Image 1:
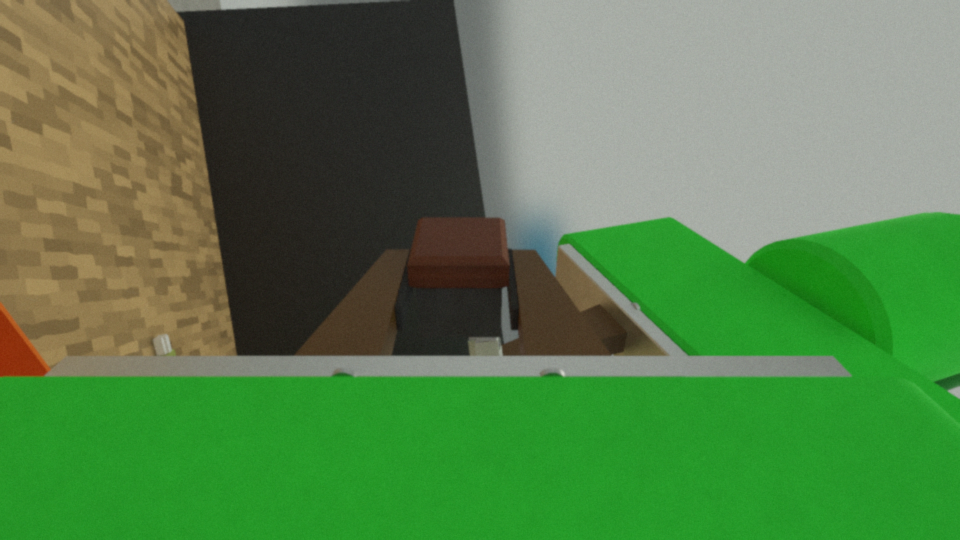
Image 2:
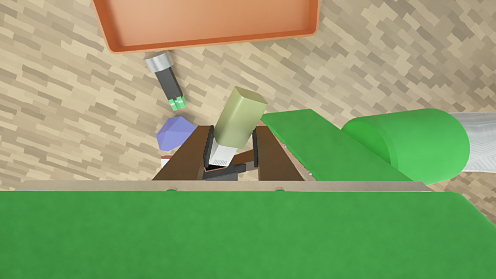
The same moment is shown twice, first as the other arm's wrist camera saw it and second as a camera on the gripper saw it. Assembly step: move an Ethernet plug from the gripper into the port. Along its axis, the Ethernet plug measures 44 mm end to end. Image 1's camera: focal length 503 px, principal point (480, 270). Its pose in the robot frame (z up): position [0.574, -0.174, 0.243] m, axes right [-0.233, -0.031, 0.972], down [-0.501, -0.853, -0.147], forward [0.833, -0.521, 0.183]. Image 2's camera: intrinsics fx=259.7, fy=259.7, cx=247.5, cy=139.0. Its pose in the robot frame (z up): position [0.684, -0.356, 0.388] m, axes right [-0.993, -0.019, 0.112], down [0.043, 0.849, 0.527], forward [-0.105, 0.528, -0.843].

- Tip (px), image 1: (487, 335)
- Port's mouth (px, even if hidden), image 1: (461, 314)
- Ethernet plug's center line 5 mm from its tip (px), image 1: (489, 352)
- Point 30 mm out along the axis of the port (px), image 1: (463, 391)
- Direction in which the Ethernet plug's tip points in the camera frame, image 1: [-0.13, -0.98, -0.12]
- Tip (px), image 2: (216, 161)
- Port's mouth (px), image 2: (214, 165)
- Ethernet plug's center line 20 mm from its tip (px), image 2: (231, 133)
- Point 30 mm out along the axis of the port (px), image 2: (212, 120)
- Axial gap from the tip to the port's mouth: 8 mm
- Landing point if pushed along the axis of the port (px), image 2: (217, 172)
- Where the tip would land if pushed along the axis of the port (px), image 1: (487, 313)

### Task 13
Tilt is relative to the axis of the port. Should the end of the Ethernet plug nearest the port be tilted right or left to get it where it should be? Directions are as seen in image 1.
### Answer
right

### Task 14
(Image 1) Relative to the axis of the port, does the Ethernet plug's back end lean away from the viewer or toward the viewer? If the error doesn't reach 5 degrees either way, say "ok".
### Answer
Toward

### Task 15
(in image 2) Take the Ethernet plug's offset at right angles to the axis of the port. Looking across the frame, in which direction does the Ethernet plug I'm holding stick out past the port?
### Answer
To the right.
